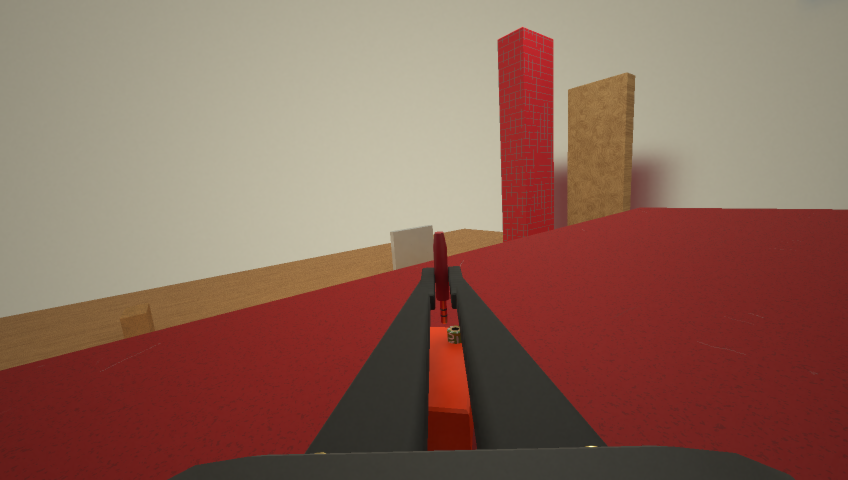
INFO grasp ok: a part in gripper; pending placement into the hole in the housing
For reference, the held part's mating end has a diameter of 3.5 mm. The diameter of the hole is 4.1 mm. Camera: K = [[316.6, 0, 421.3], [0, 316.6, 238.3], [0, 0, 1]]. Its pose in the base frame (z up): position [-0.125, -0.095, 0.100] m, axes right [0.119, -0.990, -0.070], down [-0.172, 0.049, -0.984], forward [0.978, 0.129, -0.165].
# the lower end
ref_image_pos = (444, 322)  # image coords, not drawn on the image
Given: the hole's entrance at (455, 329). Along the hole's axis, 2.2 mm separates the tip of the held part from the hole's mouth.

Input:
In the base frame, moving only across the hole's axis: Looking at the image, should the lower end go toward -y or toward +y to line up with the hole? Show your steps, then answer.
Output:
Move to the right ≈ 5.5 mm, along [0.06, -1.00, 0.00]
Move further from the camera ≈ -3.0 mm, along [1.00, 0.06, 0.00]
y: 5.5 × -1.0 + -3.0 × 0.06 = -5.7 mm
=> -y
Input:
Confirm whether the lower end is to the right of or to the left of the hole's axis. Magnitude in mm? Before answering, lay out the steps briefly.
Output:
Lower end at (444, 322), hole at (455, 329)
Gap along the axis ≈ 2.2 mm
Pushed straight in, it lands at (444, 326)
Its miss has a component of 10.5 px to the left
Scale that way ≈ 1.9 px/mm
Offset = 10.5 / 1.9 = 5.5 mm
=> left, 5.5 mm
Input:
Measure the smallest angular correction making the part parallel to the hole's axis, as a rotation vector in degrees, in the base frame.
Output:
[0, 4, 0]
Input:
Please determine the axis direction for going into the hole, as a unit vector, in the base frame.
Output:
[0.00, 0.00, -1.00]
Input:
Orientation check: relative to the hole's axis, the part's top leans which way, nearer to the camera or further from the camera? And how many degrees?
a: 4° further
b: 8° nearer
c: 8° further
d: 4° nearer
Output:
d
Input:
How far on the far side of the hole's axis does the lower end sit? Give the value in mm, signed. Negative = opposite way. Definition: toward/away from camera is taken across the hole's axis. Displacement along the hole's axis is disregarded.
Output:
3.0
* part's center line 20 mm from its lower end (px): (442, 287)
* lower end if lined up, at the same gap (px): (455, 324)
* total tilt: 4°
